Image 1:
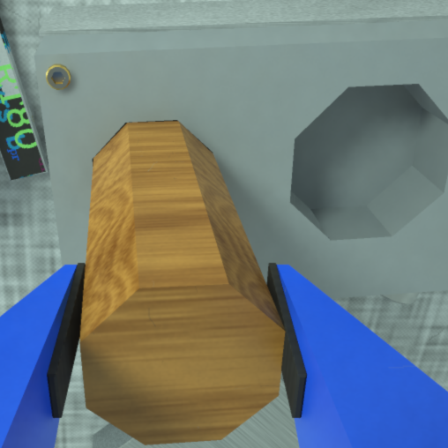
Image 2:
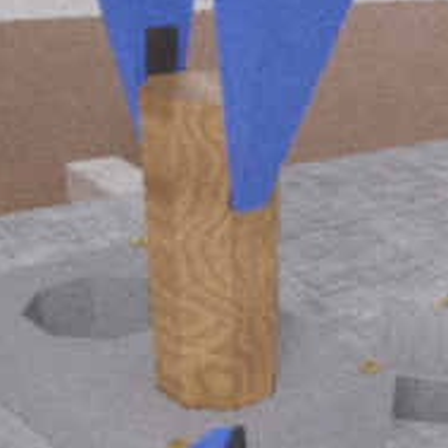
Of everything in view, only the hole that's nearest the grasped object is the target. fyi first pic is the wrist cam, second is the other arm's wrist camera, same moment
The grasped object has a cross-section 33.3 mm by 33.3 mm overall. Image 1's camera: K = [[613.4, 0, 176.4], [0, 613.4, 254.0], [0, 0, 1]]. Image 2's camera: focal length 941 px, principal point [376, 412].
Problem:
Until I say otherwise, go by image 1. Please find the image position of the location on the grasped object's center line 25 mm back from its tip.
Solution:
[160, 218]
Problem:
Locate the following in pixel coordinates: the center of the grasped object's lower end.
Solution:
[154, 179]
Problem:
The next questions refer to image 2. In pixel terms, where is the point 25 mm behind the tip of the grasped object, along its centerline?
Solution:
[216, 301]
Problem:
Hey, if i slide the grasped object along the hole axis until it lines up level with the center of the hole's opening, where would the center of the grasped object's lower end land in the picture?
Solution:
[217, 379]
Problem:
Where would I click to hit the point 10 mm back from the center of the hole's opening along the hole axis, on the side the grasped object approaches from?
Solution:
[217, 349]
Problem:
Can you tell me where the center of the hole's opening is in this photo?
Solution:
[218, 380]
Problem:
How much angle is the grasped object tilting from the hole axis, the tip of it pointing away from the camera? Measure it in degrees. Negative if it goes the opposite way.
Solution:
0
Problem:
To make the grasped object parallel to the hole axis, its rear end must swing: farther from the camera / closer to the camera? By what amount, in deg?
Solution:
0 deg
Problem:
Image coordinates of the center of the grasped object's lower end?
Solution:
[217, 379]
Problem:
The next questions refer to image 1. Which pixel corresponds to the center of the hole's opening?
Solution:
[154, 179]
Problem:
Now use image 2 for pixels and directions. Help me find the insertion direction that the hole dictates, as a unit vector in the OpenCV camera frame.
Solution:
[-0.07, 0.85, 0.52]
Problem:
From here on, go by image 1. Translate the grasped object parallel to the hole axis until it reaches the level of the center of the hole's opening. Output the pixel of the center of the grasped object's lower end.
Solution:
[154, 179]
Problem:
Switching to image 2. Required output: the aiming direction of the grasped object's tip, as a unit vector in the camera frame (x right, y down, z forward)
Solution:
[-0.07, 0.85, 0.52]
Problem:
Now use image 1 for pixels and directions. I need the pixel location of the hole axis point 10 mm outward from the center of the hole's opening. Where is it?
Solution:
[156, 193]
